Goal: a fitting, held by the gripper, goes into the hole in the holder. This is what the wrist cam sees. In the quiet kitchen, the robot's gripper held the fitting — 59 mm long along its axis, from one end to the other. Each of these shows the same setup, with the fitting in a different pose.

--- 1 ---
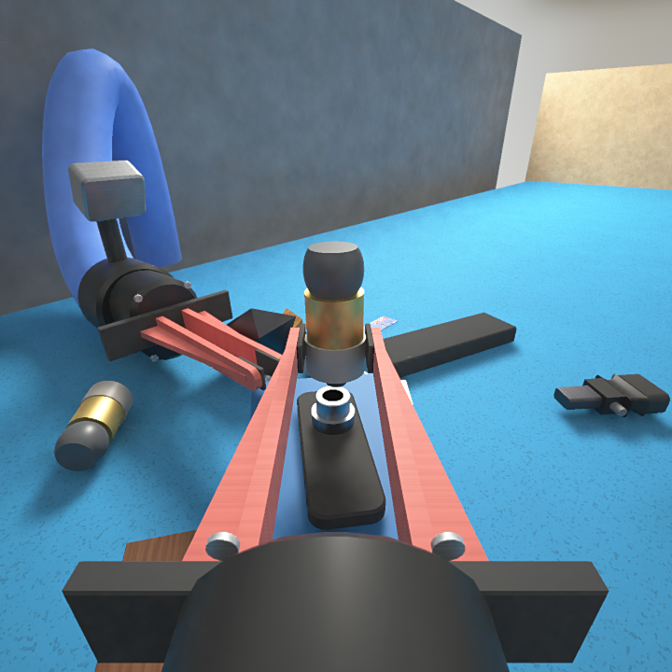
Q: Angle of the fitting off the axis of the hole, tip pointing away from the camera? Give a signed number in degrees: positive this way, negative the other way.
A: -1
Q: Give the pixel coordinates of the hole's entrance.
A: [332, 395]
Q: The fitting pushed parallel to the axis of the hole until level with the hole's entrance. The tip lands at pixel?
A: [336, 396]

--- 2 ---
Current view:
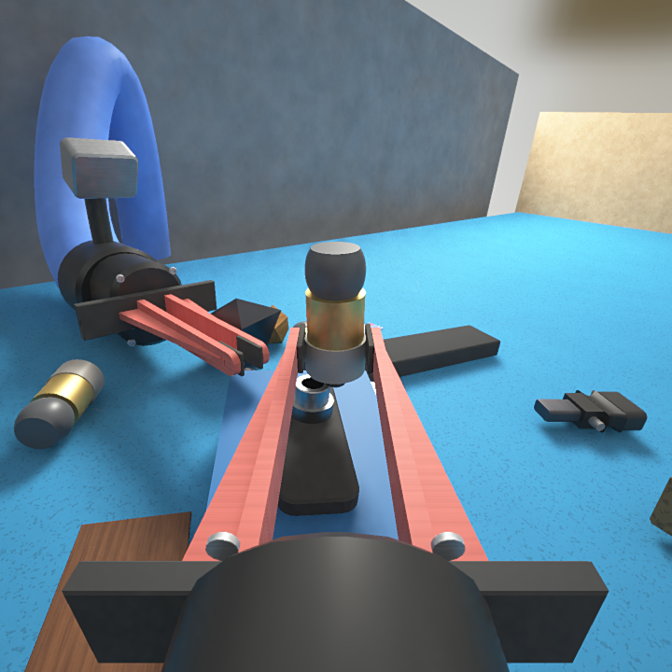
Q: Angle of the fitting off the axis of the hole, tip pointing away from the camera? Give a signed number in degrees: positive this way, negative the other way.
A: +3
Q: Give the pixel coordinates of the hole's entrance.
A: [312, 383]
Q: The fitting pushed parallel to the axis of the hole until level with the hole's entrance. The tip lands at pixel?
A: [335, 383]

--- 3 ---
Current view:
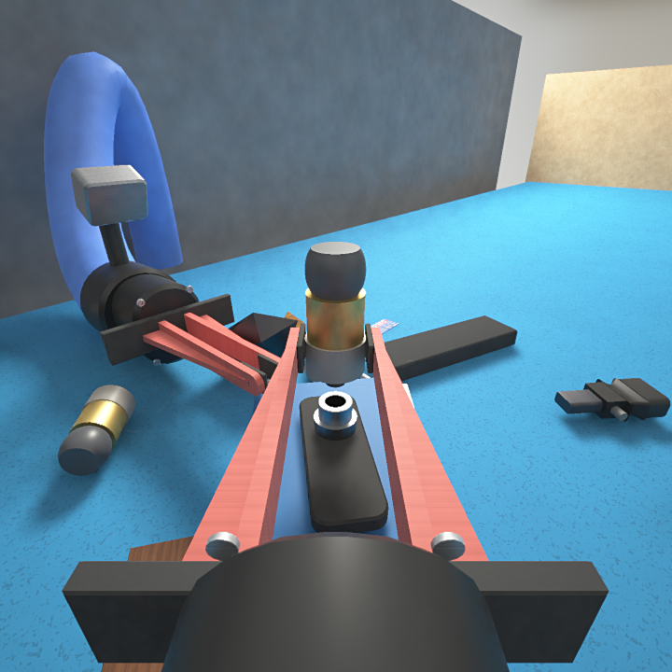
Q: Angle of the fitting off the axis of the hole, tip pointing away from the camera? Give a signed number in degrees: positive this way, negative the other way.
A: 0
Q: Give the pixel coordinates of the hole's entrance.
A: [335, 401]
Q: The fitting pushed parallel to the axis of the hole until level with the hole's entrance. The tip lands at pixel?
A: [335, 401]

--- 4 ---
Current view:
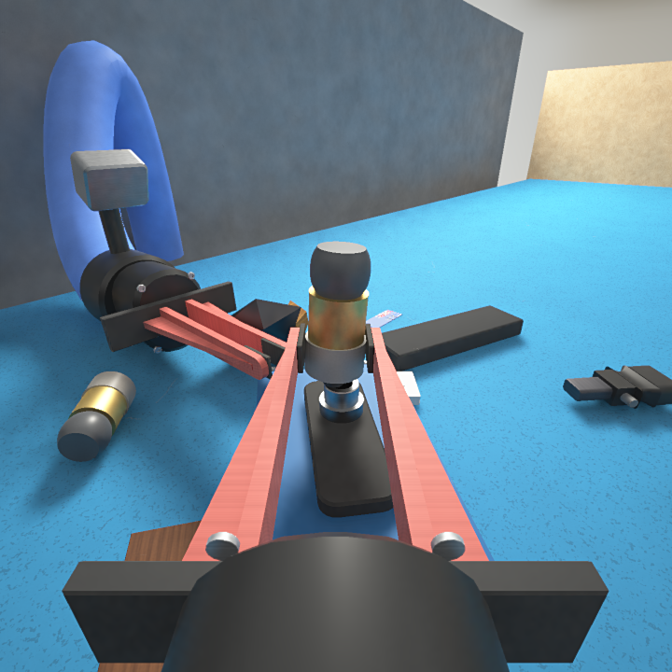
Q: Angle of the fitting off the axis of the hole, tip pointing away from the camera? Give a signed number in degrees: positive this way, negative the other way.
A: -1
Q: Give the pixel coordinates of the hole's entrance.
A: [341, 382]
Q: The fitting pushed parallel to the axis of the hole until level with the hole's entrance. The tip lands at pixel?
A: [333, 382]

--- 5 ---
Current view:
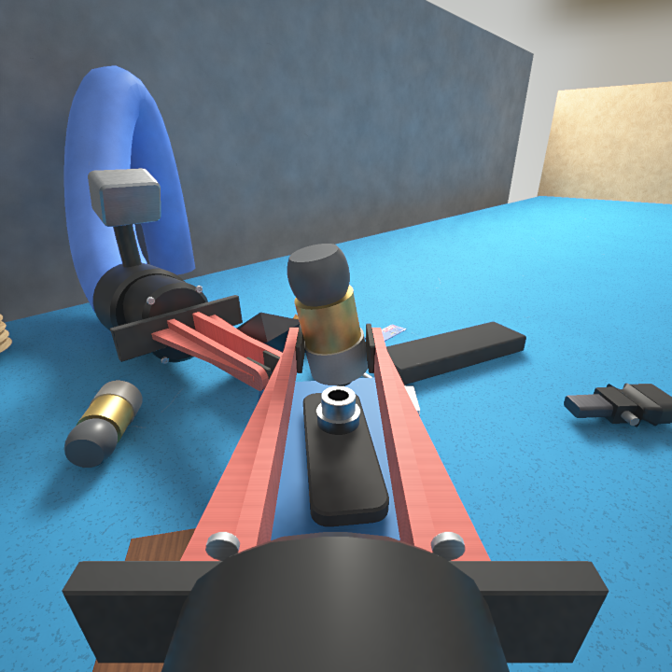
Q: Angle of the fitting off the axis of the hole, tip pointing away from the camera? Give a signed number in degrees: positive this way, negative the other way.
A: +6
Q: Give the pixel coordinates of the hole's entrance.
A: [338, 395]
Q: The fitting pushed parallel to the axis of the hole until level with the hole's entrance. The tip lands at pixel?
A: [342, 395]

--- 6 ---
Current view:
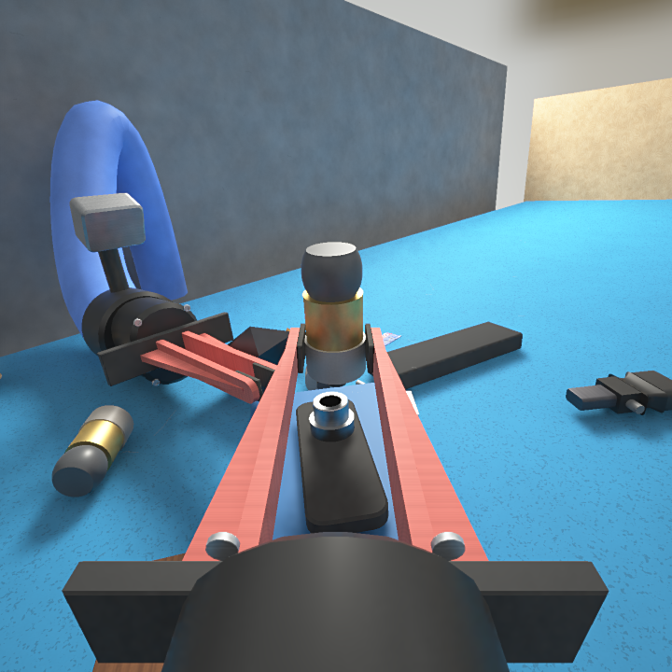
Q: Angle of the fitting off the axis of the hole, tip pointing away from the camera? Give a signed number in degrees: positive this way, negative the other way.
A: +6
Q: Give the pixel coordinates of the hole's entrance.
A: [330, 400]
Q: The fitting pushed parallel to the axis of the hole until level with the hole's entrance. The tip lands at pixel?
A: [337, 394]

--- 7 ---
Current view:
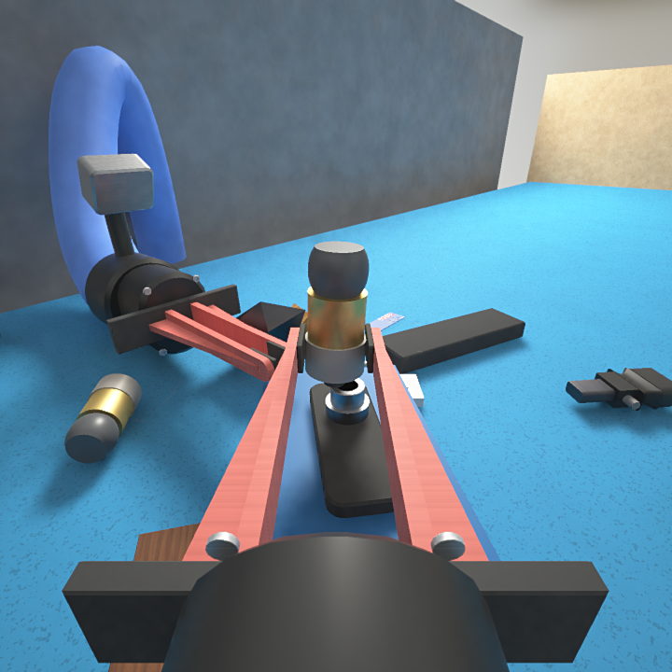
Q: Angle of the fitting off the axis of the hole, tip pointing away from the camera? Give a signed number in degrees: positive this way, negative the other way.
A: -1
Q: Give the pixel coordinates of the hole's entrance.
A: [347, 385]
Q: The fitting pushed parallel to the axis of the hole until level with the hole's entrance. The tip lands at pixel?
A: [334, 386]

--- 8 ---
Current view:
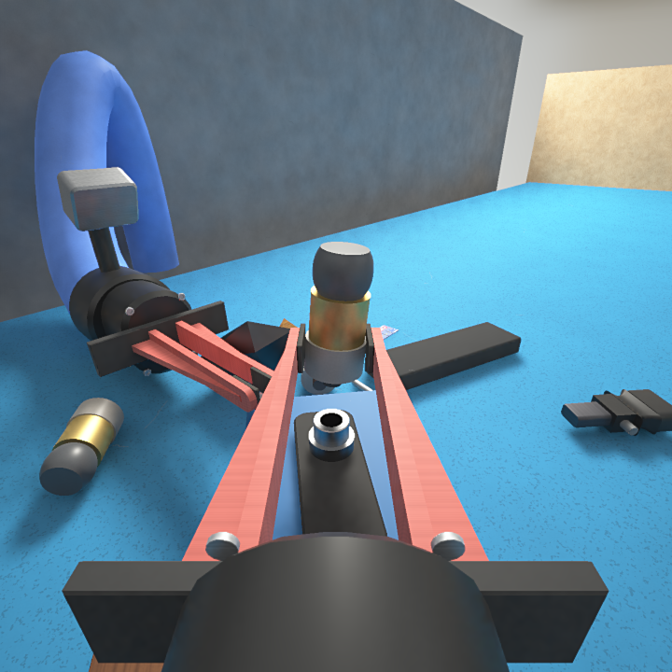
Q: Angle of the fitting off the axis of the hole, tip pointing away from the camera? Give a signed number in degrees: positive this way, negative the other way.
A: 0
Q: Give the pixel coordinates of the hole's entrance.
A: [331, 419]
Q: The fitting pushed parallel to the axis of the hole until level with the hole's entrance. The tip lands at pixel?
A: [332, 402]
